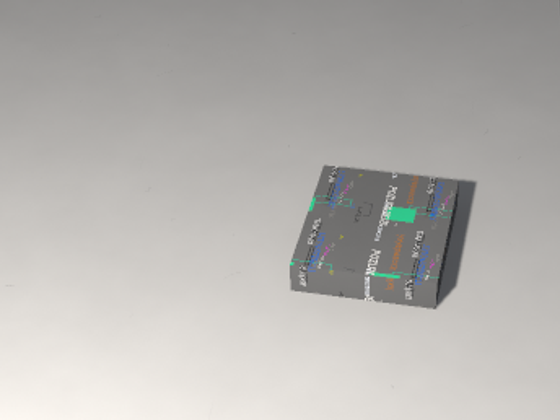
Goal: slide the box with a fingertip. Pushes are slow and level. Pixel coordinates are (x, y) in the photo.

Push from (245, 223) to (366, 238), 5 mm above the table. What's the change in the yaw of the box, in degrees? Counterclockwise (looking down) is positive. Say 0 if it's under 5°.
0
